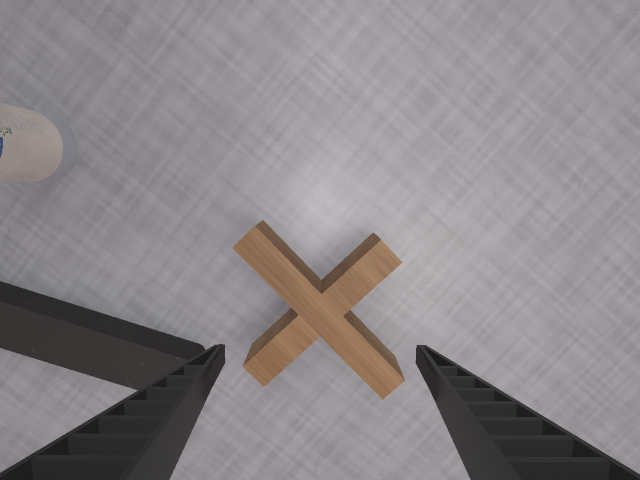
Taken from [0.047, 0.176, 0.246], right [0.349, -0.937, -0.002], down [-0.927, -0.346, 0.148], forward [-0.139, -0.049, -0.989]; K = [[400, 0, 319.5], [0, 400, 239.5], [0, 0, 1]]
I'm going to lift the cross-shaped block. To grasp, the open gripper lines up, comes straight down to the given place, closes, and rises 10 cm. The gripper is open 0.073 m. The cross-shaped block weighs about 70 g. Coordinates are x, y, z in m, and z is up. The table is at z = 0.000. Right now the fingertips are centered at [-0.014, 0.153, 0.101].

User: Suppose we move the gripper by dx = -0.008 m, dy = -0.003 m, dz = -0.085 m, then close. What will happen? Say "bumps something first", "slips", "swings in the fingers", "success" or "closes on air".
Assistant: success

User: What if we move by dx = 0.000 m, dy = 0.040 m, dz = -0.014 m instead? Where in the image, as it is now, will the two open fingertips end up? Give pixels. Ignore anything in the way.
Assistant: [140, 307] and [316, 307]

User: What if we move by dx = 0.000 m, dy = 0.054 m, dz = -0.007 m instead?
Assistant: [99, 300] and [284, 300]
